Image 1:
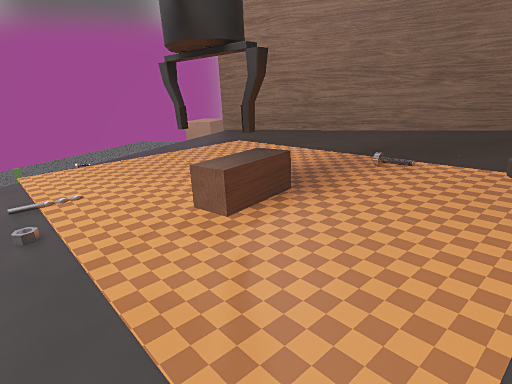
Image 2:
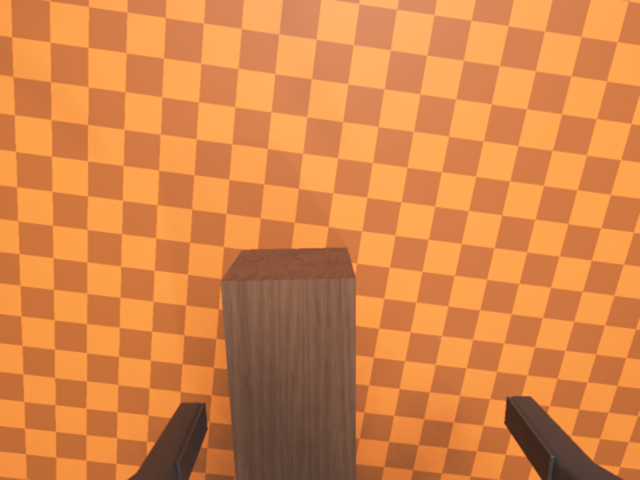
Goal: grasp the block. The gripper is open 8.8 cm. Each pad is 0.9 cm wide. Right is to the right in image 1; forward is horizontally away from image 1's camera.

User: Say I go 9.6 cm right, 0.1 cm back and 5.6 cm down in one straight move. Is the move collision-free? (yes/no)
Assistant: no
